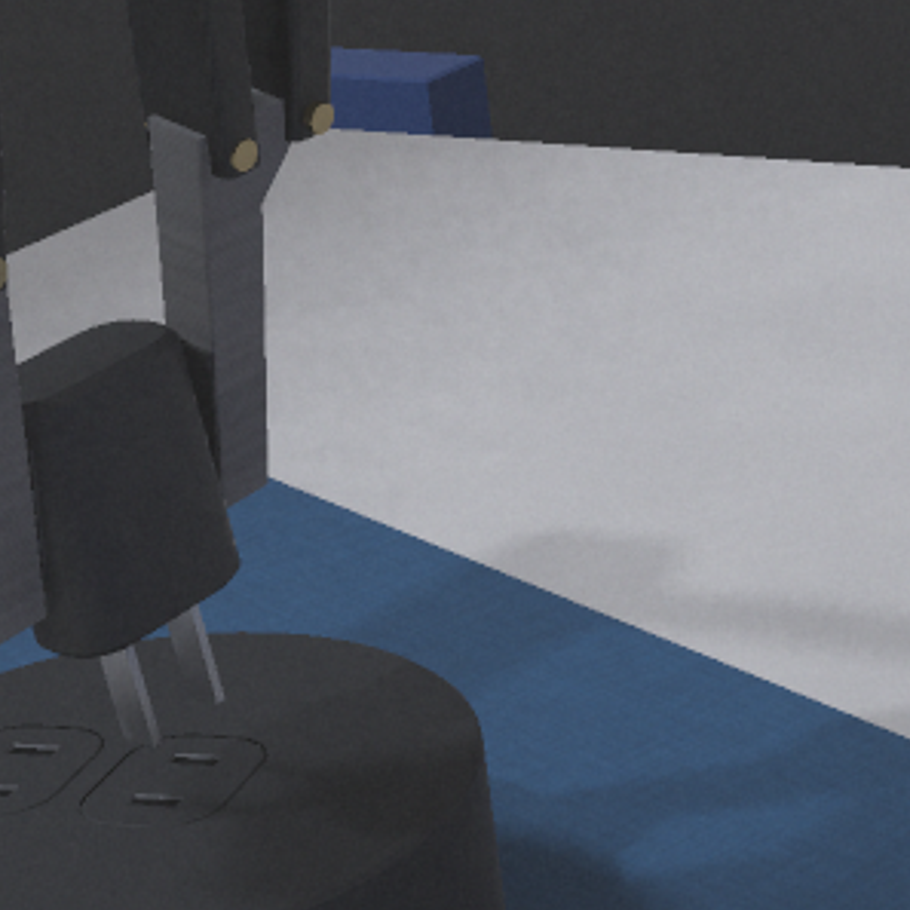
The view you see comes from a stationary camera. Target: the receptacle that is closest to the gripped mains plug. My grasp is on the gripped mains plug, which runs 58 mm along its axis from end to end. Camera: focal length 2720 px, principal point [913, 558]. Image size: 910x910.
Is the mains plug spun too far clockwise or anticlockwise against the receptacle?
clockwise
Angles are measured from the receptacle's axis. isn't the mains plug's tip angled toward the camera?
no
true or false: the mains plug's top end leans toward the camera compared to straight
true
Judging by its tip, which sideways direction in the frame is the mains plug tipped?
Right
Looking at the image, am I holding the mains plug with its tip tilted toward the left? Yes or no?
No
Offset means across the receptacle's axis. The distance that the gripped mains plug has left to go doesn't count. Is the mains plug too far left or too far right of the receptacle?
right
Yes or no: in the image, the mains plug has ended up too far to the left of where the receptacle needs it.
No
